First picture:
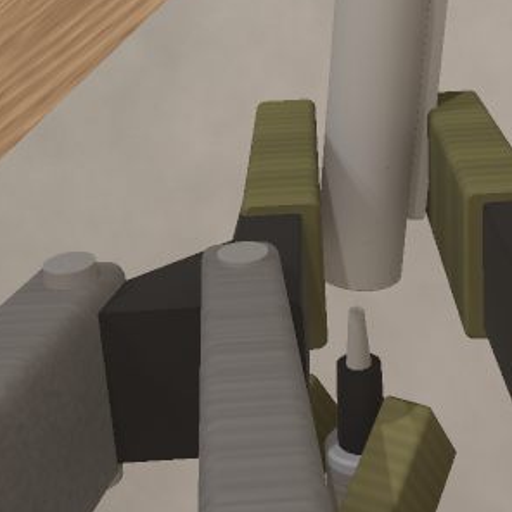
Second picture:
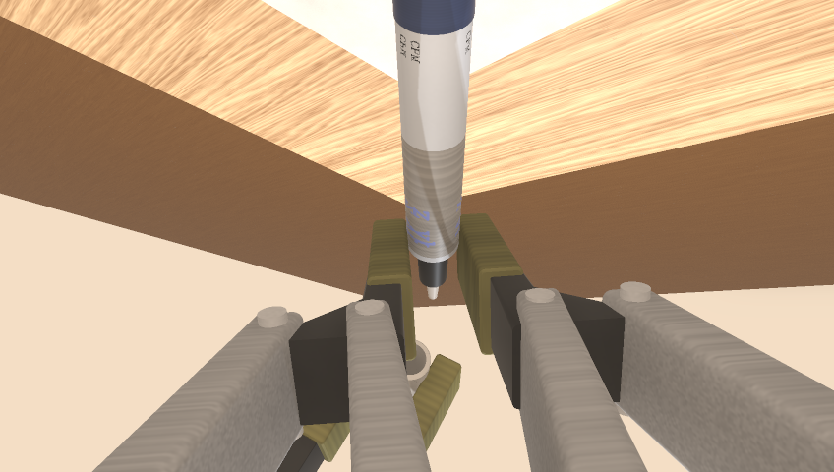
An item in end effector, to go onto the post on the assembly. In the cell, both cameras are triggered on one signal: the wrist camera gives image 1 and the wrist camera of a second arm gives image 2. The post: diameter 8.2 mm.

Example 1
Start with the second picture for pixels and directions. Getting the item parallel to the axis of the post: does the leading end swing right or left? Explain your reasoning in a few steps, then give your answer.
Leading end at (409, 358)
10 mm back along its center line: (407, 370)
If it were straight, that would be at (410, 373)
The difference has a component of 3.1 px left
At about 3.31 px/mm, that's 3.1 / 3.31 = 0.9 mm
Its rear end leans asin(0.9 / 10) = 5° that way, so its leading end points right
Final answer: Left

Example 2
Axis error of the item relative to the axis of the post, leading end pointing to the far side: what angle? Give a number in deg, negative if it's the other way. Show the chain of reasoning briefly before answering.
Leading end at (409, 358)
10 mm back along its center line: (407, 370)
If it were straight, that would be at (410, 373)
The difference has a component of 2.6 px to the far side
At about 3.1 px/mm, that's 2.6 / 3.1 = 0.8 mm
Its rear end leans asin(0.8 / 10) = 5° that way, so its leading end points to the near side
Final answer: -5

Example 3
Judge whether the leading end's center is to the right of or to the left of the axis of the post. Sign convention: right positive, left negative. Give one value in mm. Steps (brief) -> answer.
Leading end at (409, 358), post at (432, 295)
Gap along the axis ≈ 13.5 mm
Pushed straight on, it lands at (408, 336)
Its miss has a component of 25.7 px left
Scale that way ≈ 3.63 px/mm
Offset = 25.7 / 3.63 = 7.1 mm
Final answer: -7.1

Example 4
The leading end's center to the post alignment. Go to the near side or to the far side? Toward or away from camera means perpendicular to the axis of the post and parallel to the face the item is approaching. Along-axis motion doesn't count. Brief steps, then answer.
The second picture: leading end at (409, 358), post at (432, 295)
The first picture: leading end at (357, 273), post at (356, 309)
Let g be the gap along the axis, d the offset away from the second picture's camera, and s the offset to the right in the second picture
s ≈ -7.1 mm
In the second picture it looks 18.0 mm out along the axis: 0.53 g - 0.85 d - 0.04 s = 18.0
In the first picture it looks 5.1 mm out along the axis: 0.88 g + 0.42 d + 0.22 s = 5.1
Solving: g = 13.5 mm, d = -12.4 mm
Final answer: Far side

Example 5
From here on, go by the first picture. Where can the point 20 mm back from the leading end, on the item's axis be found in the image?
(369, 139)

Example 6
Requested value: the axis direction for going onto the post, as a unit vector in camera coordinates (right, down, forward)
[0.04, 0.96, 0.29]

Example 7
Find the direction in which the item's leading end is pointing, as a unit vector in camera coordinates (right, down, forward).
[-0.08, 0.96, 0.26]

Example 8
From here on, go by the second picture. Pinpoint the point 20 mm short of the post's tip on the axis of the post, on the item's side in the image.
(432, 330)

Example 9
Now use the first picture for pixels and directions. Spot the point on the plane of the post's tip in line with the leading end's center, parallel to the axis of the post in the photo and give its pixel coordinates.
(361, 356)
